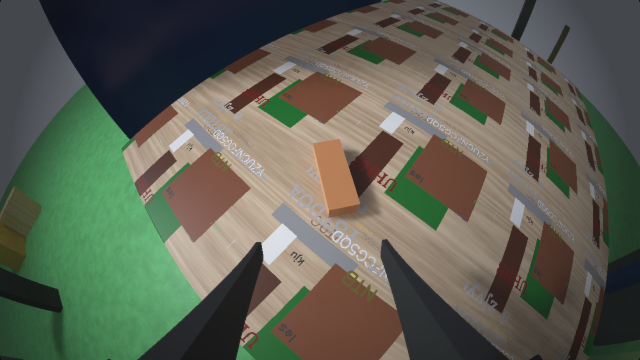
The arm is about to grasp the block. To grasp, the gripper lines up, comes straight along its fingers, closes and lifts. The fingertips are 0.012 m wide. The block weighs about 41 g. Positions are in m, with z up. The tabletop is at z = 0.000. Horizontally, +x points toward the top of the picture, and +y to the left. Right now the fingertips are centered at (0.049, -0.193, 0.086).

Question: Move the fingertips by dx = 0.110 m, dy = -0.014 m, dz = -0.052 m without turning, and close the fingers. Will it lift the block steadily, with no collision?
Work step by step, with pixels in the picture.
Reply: Open fingertips: (302, 149) and (370, 148)
Their height above the table: 0.034 m
Way in: clear.
Between the pads: nothing. They close 0.014 m to the side of it.
Answer: No.

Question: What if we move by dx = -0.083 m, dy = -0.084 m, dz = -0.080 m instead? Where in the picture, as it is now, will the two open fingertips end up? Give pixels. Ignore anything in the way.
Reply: (382, 356) and (451, 342)

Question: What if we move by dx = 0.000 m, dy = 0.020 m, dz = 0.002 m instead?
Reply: (229, 247) and (346, 248)

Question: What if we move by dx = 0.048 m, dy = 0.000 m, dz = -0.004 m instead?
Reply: (271, 179) and (371, 177)

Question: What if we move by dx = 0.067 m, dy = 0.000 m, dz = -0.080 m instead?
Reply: (289, 202) and (356, 200)
